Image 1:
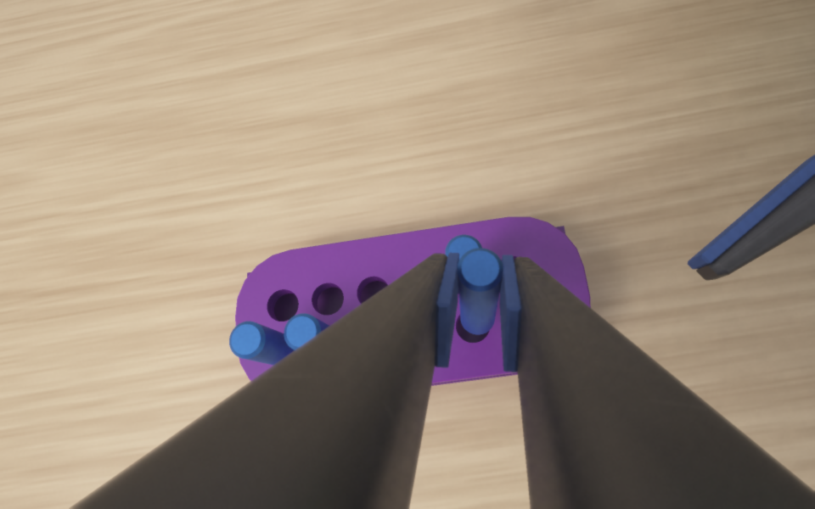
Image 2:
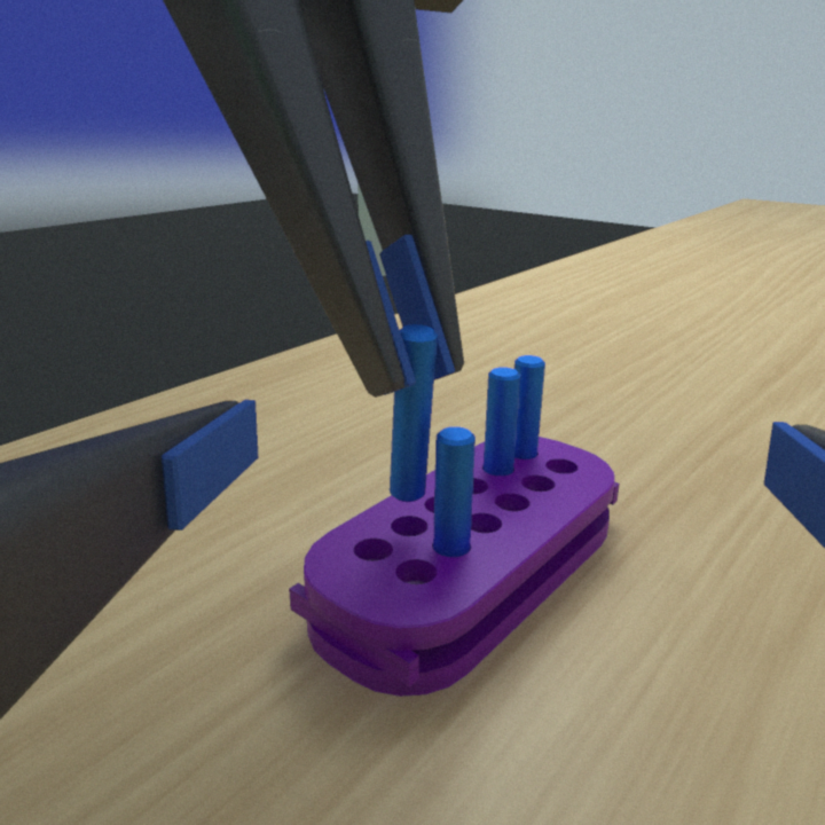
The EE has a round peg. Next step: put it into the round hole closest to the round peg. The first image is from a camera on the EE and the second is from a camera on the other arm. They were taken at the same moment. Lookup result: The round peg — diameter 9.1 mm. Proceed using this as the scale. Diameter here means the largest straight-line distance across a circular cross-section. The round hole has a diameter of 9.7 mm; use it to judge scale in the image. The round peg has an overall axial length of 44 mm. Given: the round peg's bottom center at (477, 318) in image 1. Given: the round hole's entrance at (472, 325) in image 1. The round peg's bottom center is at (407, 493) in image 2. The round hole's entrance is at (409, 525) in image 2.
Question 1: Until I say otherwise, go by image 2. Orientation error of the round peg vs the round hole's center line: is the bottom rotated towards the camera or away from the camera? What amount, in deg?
4° away
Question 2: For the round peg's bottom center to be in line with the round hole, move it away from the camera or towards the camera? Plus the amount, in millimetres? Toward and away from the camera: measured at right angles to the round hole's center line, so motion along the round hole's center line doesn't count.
1.3 mm away
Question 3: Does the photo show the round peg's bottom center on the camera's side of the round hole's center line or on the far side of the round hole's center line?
camera's side
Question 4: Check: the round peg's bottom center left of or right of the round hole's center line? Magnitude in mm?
0.6 mm left
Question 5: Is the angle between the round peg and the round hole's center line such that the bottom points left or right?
left
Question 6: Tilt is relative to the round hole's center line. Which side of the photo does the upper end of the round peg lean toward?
The right.
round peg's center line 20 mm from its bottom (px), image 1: (478, 299)
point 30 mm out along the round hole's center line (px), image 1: (472, 308)
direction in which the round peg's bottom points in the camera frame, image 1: [0.10, 0.33, 0.94]
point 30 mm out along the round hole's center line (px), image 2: (410, 419)
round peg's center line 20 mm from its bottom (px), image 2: (411, 423)
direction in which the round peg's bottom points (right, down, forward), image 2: [-0.06, 0.88, 0.46]
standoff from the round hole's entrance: 10.3 mm
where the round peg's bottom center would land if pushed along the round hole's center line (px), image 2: (407, 528)
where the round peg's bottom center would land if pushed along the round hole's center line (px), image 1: (477, 323)
